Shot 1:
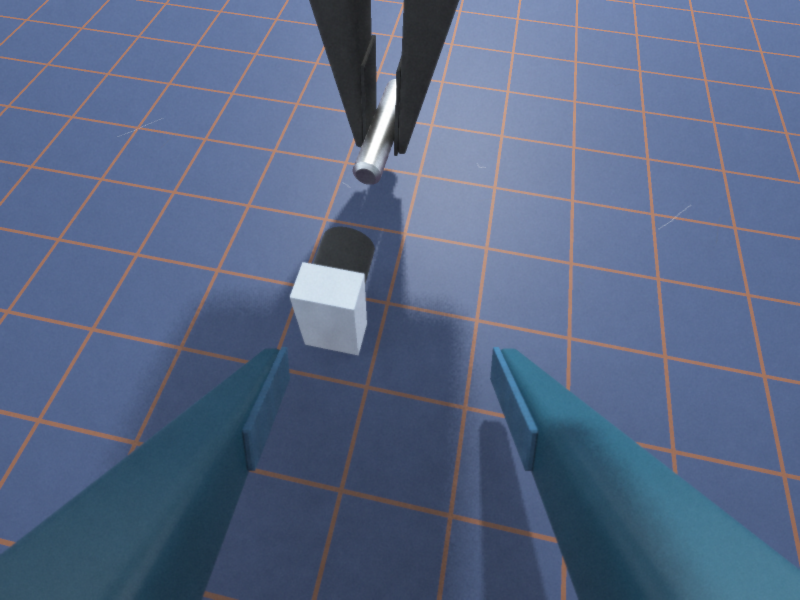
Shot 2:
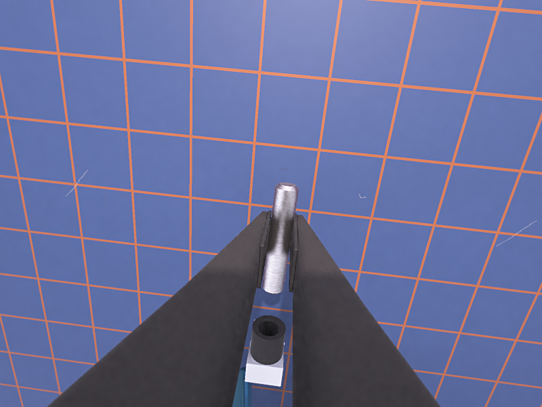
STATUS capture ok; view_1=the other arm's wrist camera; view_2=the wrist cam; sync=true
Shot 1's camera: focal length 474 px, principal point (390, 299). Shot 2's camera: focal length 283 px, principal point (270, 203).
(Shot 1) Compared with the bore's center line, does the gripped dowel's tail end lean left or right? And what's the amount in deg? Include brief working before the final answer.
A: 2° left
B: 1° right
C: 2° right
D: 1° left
Tip at (365, 176)
30 mm back along its center line: (387, 117)
If it were straight, that would be at (385, 115)
The difference has a component of 3.0 px right
At about 2.88 px/mm, that's 3.0 / 2.88 = 1.0 mm
Its tail end leans asin(1.0 / 30) = 2° that way, so its tip points left
=> C

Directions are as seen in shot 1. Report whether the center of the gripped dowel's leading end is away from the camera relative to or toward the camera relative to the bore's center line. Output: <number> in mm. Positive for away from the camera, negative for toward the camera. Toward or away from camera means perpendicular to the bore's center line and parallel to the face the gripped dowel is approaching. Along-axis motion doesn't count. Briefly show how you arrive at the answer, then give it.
Shot 1: tip at (365, 176), bore at (348, 244)
Shot 2: tip at (272, 289), bore at (269, 326)
Let g be the gap along the axis, d the offset away from shot 1's camera, and s the offset to the right in shot 1
s ≈ -1.5 mm
In shot 1 it looks 22.0 mm out along the axis: 0.82 g - 0.57 d = 22.0
In shot 2 it looks 14.9 mm out along the axis: 0.75 g + 0.65 d + 0.16 s = 14.9
Solving: g = 23.9 mm, d = -4.3 mm
=> -4.3
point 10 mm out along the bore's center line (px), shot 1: (356, 219)
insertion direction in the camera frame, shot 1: [-0.21, 0.84, -0.50]
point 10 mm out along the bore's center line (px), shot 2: (271, 309)
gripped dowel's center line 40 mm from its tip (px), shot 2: (285, 202)
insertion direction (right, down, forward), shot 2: [-0.09, 0.94, 0.31]
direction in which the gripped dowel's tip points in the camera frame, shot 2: [-0.12, 0.95, 0.28]
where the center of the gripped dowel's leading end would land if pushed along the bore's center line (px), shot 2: (267, 333)
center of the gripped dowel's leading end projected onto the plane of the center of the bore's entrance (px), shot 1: (346, 234)

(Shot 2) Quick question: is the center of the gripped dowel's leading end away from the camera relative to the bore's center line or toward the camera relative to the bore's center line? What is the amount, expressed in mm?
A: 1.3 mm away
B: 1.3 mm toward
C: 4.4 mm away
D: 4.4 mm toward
D

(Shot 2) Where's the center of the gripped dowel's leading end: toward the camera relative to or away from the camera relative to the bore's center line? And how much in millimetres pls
toward, 4.4 mm
